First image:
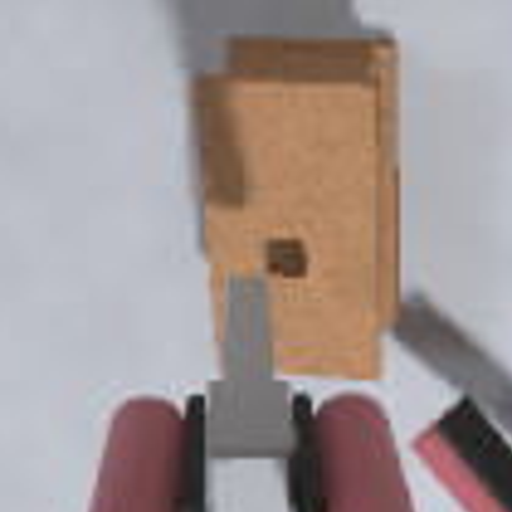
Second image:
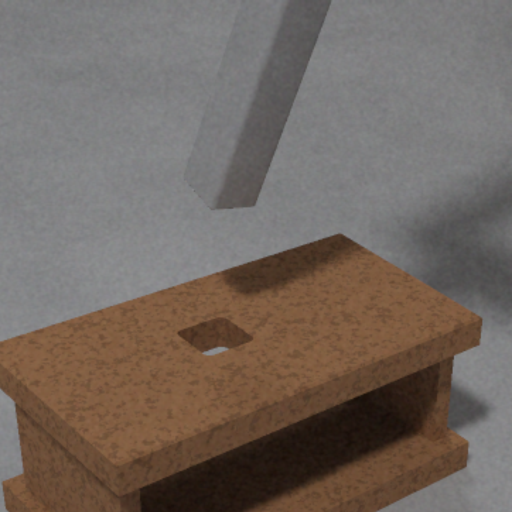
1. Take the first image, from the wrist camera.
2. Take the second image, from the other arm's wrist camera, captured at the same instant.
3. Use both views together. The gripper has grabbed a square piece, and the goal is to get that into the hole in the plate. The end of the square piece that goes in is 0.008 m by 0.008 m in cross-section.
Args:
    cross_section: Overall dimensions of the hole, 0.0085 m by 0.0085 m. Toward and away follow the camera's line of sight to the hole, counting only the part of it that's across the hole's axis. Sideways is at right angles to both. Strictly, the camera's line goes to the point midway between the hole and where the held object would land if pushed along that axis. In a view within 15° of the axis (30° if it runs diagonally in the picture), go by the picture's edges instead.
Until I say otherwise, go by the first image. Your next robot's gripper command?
Tilt the square piece's back end 8.7° left and 16.6° farther from the camera, pivoting on its leading end. Shift the square piece 3.2 mm right and 1.3 mm farther from the camera. Then slide it straight in.
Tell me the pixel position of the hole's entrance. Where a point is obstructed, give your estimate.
(285, 258)
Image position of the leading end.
(246, 296)
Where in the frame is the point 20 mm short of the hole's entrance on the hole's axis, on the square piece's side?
(261, 306)
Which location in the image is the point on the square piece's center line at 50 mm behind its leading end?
(248, 402)
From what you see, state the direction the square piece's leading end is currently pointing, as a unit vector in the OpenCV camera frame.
[-0.03, -0.31, 0.95]
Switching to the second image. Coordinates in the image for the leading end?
(218, 192)
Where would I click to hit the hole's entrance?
(215, 335)
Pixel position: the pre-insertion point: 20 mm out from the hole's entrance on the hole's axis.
(212, 212)
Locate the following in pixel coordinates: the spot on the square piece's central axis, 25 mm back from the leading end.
(274, 34)
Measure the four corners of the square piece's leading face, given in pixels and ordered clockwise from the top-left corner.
(179, 177), (227, 174), (257, 208), (210, 211)
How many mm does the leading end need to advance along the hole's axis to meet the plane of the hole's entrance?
21.4 mm
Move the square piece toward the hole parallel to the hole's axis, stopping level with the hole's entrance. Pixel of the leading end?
(221, 324)
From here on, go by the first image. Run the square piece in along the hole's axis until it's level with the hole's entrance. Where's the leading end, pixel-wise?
(273, 245)
